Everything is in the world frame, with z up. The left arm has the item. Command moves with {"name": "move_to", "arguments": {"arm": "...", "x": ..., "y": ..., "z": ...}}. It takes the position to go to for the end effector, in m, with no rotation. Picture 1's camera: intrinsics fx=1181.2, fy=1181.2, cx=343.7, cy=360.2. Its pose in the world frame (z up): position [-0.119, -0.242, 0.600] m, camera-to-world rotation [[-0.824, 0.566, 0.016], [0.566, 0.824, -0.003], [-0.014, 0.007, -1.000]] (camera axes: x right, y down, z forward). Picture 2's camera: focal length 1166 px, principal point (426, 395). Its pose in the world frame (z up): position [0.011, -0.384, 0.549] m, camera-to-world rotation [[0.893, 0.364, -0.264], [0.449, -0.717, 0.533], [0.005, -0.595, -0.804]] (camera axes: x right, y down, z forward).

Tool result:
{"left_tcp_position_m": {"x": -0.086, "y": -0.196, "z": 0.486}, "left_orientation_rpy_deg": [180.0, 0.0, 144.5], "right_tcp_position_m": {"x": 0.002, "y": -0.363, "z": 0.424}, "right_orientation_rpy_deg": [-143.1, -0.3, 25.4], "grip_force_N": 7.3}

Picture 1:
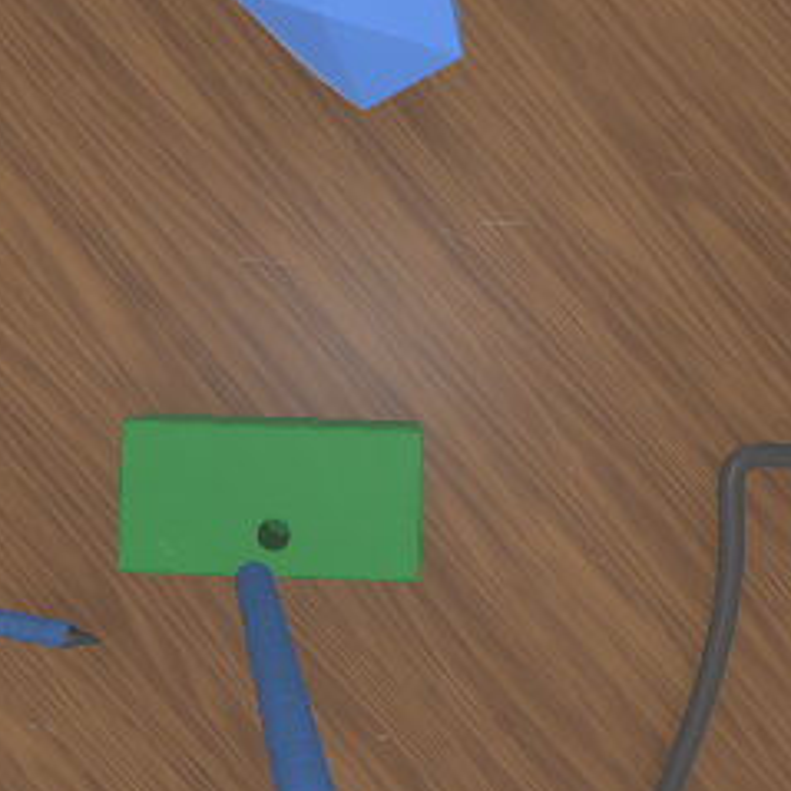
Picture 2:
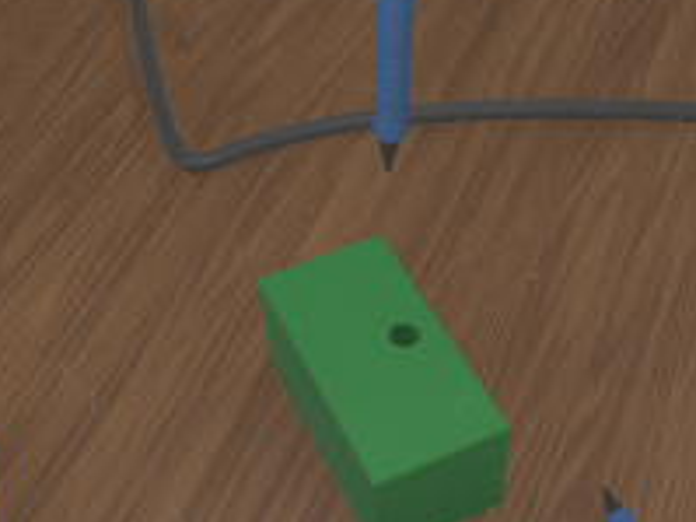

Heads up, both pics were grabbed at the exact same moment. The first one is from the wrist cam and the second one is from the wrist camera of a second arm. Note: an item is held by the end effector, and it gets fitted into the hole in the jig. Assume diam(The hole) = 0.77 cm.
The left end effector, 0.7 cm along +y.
{"name": "move_to", "arguments": {"arm": "left", "x": -0.086, "y": -0.189, "z": 0.486}}
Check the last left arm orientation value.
[180.0, 0.0, 144.5]
